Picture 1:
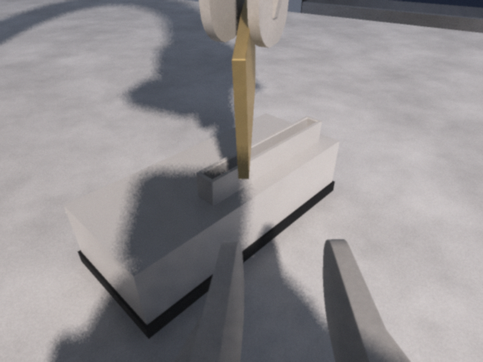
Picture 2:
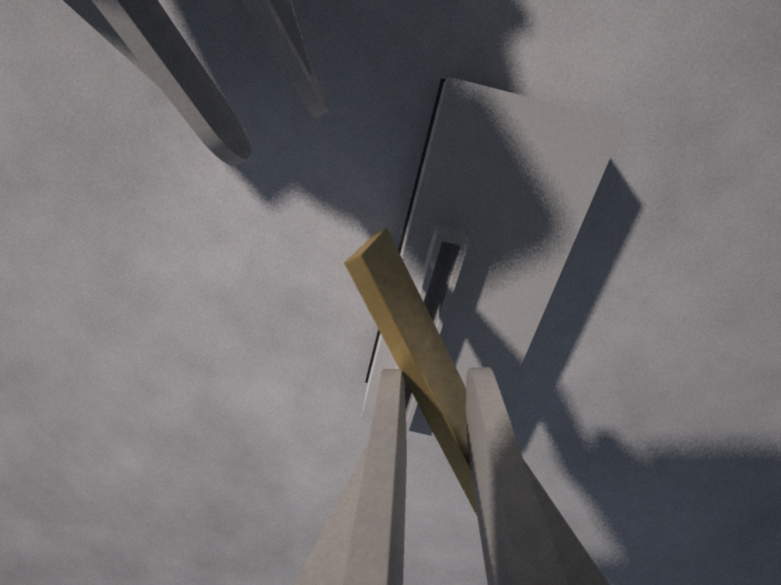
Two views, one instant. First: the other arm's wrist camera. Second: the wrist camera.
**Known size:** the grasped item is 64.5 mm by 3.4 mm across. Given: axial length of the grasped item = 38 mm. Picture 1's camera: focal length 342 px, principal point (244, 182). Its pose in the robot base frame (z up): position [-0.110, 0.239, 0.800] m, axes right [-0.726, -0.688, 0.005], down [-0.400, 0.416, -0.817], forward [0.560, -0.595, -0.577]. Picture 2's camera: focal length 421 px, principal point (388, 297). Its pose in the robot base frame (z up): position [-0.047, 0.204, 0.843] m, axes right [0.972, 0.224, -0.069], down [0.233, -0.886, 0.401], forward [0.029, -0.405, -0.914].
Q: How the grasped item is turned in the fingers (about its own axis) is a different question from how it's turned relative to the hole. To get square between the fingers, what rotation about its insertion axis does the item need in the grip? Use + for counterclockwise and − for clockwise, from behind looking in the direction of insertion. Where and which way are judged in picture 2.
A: -24°
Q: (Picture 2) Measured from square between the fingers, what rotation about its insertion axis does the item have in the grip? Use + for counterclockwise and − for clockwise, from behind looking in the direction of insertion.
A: 24°
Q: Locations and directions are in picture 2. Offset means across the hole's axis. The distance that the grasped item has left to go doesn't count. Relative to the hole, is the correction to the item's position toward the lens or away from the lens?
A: Away from the lens
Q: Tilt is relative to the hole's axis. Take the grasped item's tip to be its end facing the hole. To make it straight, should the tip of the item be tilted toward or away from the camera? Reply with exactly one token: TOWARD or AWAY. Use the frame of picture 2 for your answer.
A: TOWARD
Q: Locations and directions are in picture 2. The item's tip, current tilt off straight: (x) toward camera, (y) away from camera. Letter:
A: y
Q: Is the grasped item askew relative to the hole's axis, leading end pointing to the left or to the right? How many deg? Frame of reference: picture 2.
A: right, 2°
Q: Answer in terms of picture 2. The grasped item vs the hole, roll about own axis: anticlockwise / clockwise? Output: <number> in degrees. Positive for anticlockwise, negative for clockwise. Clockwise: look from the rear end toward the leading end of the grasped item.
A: +40
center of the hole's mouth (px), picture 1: (267, 143)
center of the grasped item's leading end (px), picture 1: (248, 122)
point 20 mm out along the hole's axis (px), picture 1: (269, 97)
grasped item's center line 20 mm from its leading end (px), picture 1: (247, 72)
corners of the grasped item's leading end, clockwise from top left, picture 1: (248, 83), (255, 83), (249, 179), (238, 179)
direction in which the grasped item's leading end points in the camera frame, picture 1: [0.03, 0.73, 0.68]
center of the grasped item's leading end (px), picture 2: (435, 339)
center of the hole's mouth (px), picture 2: (420, 346)
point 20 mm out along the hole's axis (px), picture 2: (420, 384)
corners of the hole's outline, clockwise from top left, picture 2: (442, 241), (461, 246), (403, 430), (387, 426)
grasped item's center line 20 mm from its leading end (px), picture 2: (435, 372)
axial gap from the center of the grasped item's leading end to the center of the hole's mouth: 12.7 mm
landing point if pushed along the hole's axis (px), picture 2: (433, 317)
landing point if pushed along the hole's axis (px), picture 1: (248, 151)
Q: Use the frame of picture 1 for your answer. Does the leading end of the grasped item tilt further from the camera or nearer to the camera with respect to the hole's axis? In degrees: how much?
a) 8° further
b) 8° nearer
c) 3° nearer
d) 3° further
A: a
